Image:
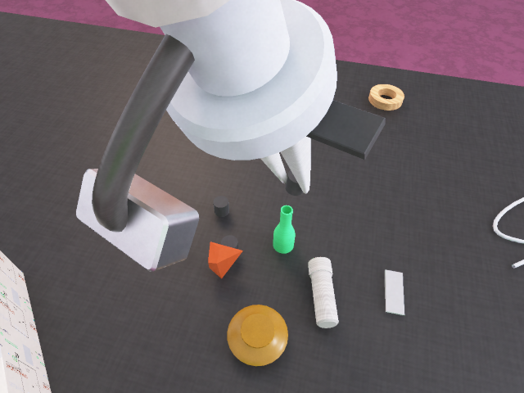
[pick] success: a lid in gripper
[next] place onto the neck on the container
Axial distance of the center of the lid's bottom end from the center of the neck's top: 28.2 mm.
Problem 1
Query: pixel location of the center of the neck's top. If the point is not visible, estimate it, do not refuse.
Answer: x=286, y=209
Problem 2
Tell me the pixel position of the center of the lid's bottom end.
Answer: x=294, y=188
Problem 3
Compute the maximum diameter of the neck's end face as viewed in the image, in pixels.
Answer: 12
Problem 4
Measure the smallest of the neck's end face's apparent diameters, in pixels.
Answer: 9
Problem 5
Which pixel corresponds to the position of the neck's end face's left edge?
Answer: x=280, y=209
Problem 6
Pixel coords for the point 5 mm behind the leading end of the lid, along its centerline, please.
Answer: x=295, y=184
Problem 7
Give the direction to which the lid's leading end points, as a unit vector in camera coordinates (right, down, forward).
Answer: [-0.09, 0.60, 0.79]
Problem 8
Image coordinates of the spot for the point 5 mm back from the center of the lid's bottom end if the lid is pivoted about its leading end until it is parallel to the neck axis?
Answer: x=295, y=184
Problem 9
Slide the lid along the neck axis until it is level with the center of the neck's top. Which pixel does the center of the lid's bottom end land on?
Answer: x=292, y=209
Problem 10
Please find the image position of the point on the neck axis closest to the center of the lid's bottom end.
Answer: x=288, y=189
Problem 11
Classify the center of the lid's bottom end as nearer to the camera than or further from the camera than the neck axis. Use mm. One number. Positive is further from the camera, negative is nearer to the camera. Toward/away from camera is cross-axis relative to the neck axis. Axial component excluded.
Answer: 1.4
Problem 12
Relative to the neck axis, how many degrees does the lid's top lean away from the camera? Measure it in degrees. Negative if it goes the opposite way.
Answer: -2
